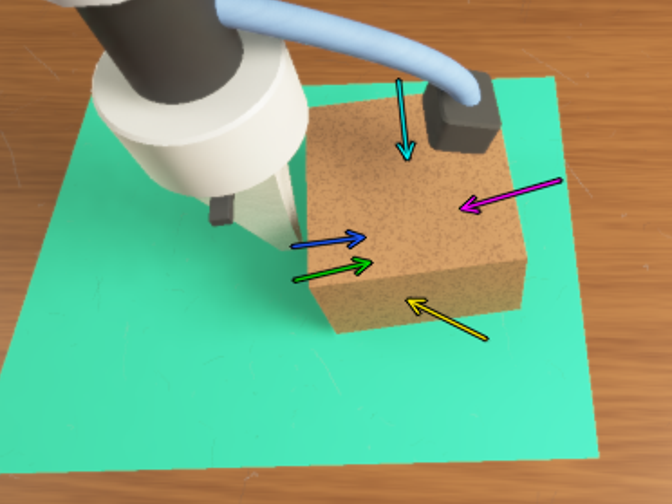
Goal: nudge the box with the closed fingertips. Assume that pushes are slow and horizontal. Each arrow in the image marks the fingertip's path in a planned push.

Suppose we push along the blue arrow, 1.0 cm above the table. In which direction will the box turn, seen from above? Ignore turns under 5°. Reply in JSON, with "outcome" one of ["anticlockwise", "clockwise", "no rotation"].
{"outcome": "no rotation"}
